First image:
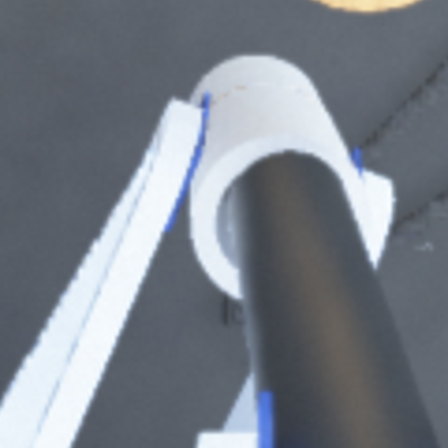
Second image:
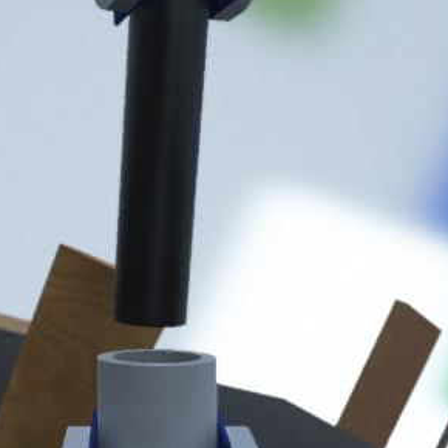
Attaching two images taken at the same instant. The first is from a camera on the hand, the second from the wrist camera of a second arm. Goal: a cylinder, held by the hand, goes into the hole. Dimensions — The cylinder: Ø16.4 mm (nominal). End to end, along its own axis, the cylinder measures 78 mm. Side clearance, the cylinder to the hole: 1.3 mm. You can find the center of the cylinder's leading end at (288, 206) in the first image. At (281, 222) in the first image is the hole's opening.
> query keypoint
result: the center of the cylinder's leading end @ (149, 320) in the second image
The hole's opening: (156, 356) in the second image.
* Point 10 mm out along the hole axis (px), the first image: (287, 244)
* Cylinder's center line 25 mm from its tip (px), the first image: (308, 288)
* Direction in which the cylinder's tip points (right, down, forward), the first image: [-0.09, -0.33, 0.94]
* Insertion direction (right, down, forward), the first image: [-0.07, -0.21, 0.97]
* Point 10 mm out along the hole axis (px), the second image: (156, 309)
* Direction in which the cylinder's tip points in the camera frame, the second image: [-0.06, 0.99, 0.13]
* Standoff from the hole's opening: 7.5 mm
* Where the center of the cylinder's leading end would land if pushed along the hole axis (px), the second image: (149, 353)
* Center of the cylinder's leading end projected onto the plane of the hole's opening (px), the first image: (283, 191)
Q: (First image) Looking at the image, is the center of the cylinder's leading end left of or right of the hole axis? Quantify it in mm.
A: 1.5 mm right
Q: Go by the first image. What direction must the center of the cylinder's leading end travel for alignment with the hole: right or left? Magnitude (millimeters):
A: 1.5 mm left
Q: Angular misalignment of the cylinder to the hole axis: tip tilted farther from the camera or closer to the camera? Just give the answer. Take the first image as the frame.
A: Closer
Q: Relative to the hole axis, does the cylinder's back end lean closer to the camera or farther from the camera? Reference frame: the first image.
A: Farther
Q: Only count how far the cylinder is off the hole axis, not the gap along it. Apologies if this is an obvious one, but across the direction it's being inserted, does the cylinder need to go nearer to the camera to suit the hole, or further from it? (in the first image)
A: further
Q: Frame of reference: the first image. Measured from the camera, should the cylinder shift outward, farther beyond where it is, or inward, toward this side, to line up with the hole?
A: Outward
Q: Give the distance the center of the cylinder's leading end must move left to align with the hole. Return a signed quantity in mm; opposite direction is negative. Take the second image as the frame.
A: -1.6
